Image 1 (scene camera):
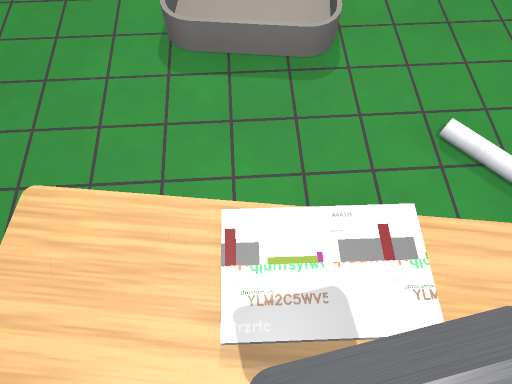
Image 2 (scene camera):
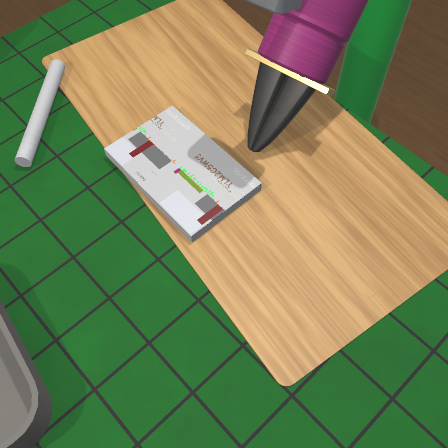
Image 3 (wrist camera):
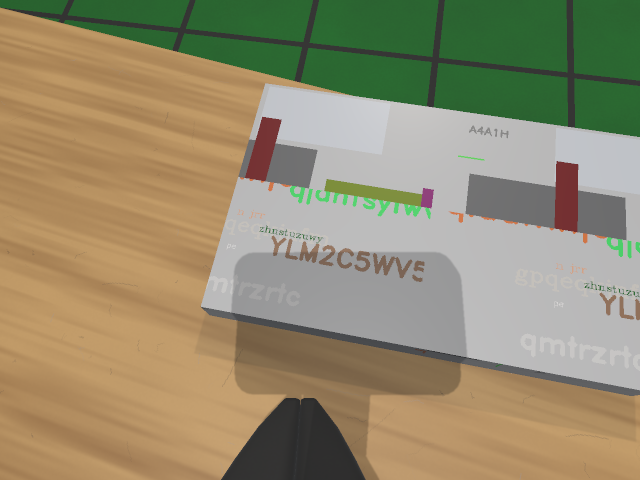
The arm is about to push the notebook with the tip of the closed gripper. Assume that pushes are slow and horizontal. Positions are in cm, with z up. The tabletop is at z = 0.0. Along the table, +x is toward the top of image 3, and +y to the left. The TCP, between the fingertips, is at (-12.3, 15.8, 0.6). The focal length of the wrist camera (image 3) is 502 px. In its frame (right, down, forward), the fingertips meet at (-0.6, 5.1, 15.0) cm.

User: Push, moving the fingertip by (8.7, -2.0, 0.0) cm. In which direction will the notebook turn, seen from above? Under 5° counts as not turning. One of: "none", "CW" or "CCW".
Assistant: CW

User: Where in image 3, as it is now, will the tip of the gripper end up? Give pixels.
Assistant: (357, 157)

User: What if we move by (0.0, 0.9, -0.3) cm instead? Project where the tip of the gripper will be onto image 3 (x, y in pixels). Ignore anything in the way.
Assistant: (271, 412)
